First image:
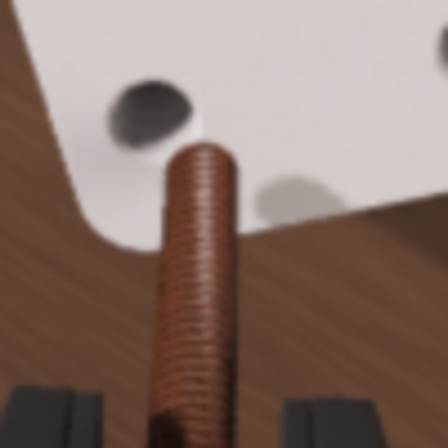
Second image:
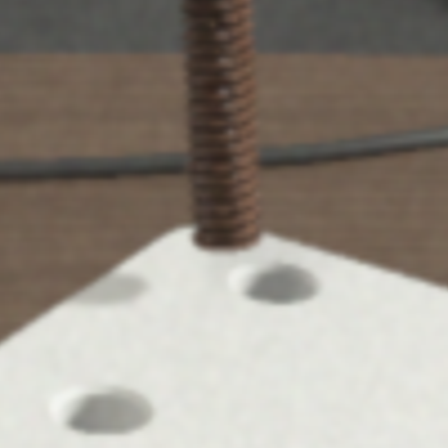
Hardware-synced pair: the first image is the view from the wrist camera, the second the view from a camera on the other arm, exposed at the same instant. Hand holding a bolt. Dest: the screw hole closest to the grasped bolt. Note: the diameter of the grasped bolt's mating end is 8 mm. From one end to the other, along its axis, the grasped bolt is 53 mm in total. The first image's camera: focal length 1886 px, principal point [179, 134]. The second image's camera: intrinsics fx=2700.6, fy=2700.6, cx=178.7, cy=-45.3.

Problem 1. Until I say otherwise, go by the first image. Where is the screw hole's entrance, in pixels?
[153, 121]
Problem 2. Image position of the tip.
[202, 168]
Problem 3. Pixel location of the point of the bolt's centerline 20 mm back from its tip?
[197, 299]
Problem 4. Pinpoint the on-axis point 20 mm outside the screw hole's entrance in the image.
[145, 218]
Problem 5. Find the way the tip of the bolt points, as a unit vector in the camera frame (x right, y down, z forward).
[0.04, -0.61, 0.79]
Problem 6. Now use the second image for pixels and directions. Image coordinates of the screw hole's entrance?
[274, 282]
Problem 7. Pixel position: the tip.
[227, 242]
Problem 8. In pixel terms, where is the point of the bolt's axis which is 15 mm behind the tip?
[220, 107]
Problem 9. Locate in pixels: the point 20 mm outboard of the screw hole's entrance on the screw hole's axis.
[288, 112]
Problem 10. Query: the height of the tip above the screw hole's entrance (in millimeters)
5.3
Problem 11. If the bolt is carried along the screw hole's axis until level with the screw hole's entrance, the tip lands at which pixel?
[223, 287]
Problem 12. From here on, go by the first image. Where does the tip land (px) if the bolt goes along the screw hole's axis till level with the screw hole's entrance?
[203, 144]
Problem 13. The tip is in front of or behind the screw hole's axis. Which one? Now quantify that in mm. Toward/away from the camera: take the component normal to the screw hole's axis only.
2.4 mm behind
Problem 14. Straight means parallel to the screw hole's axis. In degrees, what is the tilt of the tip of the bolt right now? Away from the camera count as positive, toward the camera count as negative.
-9°
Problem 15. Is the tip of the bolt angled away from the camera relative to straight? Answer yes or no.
no
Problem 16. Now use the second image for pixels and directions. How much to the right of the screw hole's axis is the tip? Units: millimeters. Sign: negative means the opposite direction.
-5.5
